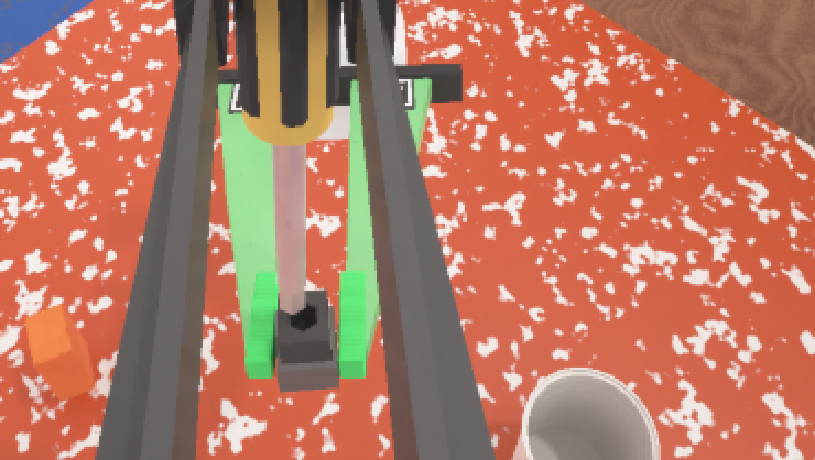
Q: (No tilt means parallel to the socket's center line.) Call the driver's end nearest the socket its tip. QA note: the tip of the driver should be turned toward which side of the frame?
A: Right
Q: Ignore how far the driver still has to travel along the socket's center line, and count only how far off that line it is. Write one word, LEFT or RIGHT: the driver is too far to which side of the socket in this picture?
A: LEFT
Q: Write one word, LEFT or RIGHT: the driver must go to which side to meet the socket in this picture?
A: RIGHT
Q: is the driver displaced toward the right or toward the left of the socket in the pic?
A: toward the left
